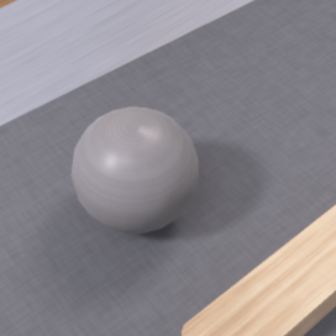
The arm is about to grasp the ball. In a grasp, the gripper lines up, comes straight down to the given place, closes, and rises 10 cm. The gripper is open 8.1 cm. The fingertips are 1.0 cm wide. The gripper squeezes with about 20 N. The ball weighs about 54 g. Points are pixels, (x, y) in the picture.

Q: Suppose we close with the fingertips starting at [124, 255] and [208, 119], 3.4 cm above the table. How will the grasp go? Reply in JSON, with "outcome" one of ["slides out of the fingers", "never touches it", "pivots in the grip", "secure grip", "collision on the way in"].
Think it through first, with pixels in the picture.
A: Way in: clear.
The fingers overlap it by 1.8 cm from their tips.
They meet a corner or a slope.
That's too steep for friction to hold.
Answer: {"outcome": "slides out of the fingers"}
